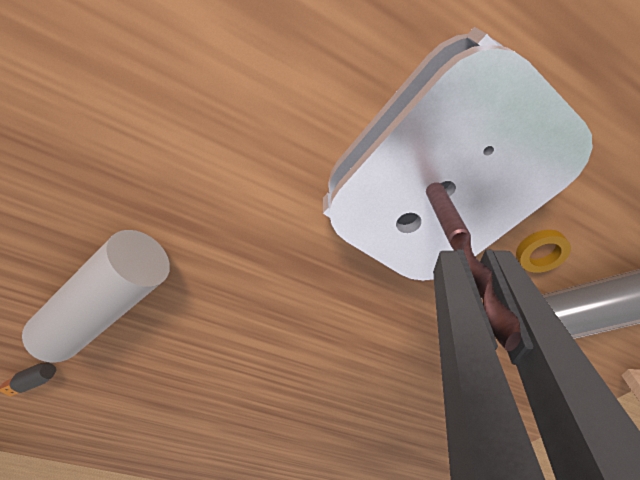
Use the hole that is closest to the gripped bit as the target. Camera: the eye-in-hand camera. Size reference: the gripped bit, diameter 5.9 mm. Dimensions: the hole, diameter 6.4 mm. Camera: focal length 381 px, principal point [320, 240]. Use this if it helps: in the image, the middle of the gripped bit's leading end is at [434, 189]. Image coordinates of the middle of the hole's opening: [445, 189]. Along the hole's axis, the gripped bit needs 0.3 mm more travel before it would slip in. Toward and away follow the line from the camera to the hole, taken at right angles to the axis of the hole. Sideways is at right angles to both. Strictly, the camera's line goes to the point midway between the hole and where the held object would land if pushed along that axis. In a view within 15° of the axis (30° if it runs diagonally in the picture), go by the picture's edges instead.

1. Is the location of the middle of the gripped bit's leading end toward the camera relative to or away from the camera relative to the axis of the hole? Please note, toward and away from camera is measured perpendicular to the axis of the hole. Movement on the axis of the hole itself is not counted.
toward
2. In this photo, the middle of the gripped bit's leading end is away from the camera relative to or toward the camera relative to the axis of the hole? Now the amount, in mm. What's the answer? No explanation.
2.1 mm toward
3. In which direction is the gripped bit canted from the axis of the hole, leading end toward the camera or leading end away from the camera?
away
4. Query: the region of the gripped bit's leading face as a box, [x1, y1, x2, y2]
[427, 183, 441, 196]
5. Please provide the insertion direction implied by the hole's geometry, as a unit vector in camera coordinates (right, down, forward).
[0.00, -0.62, 0.78]
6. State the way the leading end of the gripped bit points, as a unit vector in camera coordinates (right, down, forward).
[0.00, -0.58, 0.81]
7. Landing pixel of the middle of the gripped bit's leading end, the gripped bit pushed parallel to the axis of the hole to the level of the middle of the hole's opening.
[434, 189]
